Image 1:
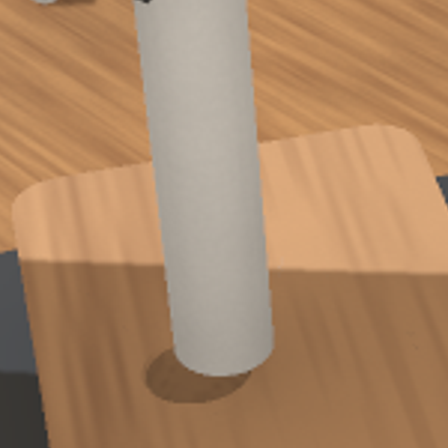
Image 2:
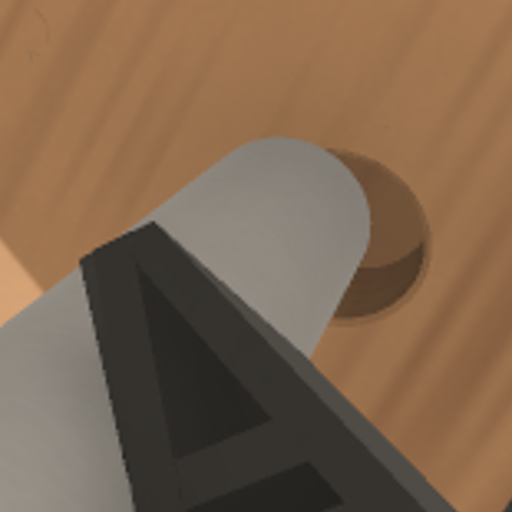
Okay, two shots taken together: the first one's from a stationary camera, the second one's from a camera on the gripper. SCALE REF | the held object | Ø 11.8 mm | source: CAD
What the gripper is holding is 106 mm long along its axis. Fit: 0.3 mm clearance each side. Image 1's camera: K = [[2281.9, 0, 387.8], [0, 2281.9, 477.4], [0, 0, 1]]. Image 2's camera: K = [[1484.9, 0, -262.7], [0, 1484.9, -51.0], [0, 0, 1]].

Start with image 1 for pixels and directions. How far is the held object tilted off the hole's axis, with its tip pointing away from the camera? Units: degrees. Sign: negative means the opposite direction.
2

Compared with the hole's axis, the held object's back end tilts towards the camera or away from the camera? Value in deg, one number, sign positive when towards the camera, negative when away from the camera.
2

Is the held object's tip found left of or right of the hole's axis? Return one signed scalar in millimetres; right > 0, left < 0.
4

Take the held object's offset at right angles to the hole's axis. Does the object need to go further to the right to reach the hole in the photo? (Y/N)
N

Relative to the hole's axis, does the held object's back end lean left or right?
Right
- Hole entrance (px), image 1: (197, 368)
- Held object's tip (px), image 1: (224, 344)
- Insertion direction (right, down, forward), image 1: [0.06, 0.76, 0.65]
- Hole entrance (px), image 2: (332, 237)
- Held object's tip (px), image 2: (283, 217)
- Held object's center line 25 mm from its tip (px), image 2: (217, 294)
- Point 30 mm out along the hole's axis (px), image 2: (271, 361)
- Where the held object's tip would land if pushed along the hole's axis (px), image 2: (289, 208)
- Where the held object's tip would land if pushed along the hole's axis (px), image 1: (227, 364)
